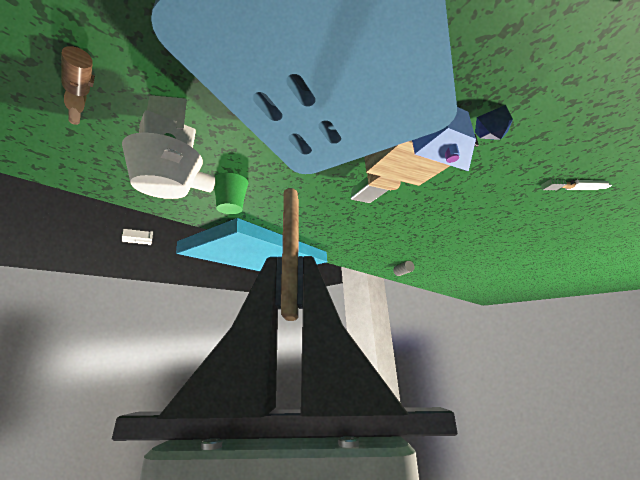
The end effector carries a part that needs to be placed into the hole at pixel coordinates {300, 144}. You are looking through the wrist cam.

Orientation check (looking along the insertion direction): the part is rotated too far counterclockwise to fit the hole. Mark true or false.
False
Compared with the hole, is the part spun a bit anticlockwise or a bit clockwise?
clockwise
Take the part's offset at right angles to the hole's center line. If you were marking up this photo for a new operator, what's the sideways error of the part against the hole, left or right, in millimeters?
Left, 3.4 mm
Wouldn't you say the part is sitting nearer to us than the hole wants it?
No
